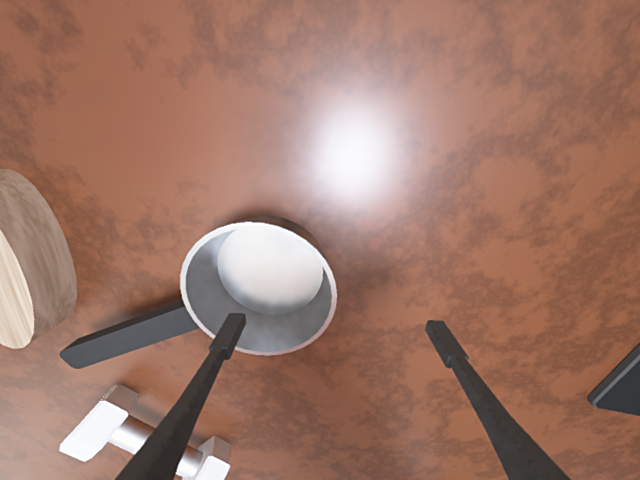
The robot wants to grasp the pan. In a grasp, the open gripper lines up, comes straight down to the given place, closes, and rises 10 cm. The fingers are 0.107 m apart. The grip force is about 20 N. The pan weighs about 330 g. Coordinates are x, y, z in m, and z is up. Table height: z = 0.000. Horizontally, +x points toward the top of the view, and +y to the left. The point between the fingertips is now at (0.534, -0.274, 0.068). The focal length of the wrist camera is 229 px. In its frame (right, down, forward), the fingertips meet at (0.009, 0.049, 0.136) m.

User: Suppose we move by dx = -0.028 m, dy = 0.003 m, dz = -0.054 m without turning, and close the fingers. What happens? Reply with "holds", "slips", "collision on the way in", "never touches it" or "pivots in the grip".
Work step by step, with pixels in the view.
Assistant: Open fingertips: (266, 301) and (390, 305)
Their height above the table: 0.014 m
Way in: clear.
The fingers overlap it by 0.027 m from their tips.
Width at the pads: 0.011 m
Once gripped, the pads press on it about 25° from head-on.
Weight: about 330 g
Center of mass: (252, 284), 0.061 m horizontally from the middle of where it's gripped
That's more twist than the pads can resist.
Answer: pivots in the grip
